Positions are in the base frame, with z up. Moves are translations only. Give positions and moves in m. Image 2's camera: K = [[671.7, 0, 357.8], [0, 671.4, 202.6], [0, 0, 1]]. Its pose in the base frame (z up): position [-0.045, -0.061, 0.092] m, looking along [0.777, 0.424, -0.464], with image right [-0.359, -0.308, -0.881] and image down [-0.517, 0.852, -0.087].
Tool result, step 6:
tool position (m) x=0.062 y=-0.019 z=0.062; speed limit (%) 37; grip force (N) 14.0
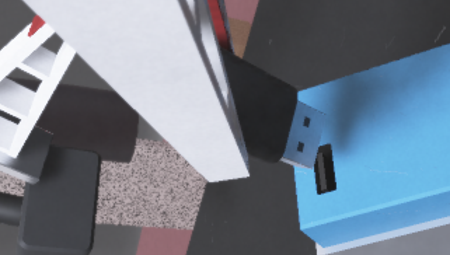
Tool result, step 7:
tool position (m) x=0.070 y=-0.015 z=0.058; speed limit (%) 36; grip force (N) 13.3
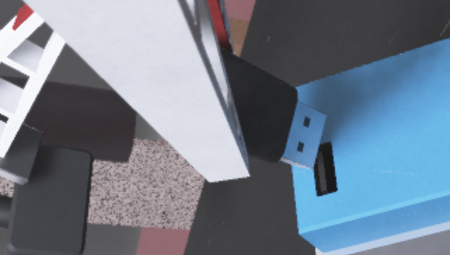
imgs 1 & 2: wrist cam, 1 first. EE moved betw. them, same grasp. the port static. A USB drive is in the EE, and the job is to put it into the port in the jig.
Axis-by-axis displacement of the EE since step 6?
x=0.008 y=0.004 z=-0.004
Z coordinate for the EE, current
0.058
